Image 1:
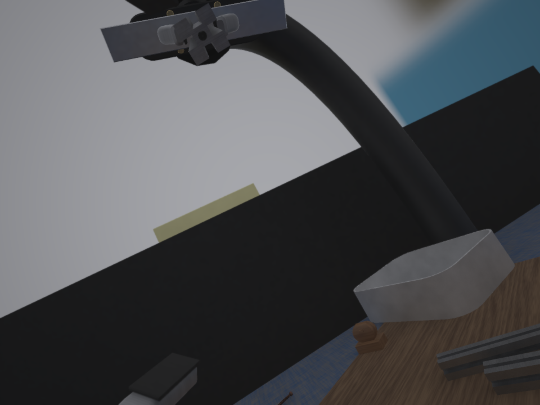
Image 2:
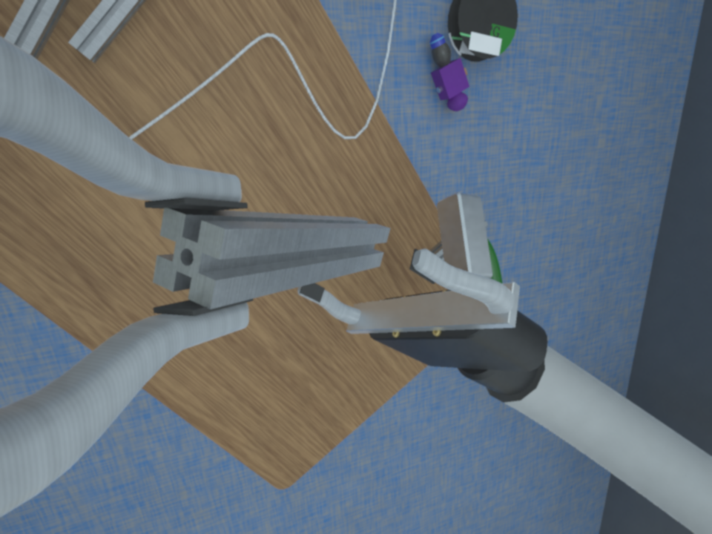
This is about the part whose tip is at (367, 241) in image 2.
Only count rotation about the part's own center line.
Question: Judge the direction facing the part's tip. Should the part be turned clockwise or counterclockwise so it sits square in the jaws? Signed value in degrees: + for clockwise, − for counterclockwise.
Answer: 18
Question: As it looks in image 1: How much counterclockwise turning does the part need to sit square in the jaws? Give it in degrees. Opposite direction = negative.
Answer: -18
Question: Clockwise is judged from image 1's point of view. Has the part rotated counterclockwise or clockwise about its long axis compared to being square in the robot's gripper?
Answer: counterclockwise
